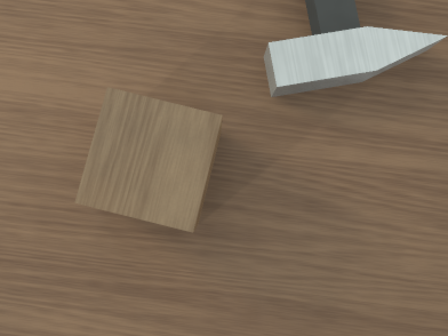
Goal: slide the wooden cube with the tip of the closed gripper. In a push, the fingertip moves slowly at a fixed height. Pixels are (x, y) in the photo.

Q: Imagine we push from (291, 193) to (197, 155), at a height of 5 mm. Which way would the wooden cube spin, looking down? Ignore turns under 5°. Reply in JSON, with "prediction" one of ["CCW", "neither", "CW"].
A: {"prediction": "CCW"}

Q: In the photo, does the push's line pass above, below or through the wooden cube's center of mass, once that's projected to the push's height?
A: Above it

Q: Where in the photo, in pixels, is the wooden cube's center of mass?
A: (157, 163)

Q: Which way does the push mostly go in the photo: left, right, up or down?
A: left
